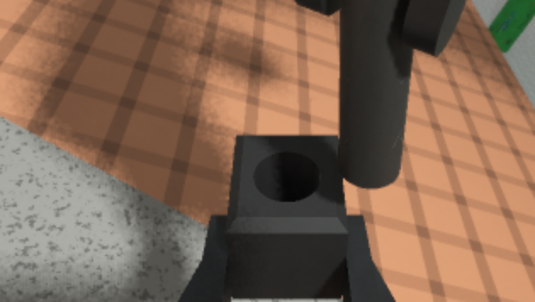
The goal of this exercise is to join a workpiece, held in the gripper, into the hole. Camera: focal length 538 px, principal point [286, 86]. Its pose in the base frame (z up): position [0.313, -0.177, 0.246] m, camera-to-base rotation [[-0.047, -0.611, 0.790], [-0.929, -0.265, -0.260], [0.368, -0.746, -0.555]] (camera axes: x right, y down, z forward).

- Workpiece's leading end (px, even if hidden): [368, 171]
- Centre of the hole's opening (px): [287, 175]
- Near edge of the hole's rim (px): [283, 202]
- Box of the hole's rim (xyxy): [253, 152, 320, 202]
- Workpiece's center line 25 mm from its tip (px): [377, 36]
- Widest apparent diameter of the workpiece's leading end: 46 px
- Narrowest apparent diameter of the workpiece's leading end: 32 px
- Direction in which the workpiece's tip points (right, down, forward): [0.05, 0.80, 0.60]
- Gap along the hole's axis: 8.3 mm
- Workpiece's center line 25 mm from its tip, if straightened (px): [386, 37]
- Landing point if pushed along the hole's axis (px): [364, 206]

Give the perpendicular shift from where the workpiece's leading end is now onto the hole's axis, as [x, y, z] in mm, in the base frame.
[7.4, 11.6, -4.6]

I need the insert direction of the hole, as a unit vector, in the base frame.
[0.00, -0.37, -0.93]

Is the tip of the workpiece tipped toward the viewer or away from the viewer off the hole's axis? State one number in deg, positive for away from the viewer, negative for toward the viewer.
-0.4

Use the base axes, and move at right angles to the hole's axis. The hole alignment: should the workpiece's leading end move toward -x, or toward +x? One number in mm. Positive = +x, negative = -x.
7.4

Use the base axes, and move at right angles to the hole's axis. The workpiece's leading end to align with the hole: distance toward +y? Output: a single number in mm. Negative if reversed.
11.6

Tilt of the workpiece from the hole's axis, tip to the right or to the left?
Right

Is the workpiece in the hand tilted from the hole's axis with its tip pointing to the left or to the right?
Right

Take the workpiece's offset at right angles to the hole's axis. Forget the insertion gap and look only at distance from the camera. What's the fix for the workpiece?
Move it away from the camera.

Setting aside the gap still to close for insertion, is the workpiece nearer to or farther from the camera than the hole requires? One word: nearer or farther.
nearer
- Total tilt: 2.8 degrees
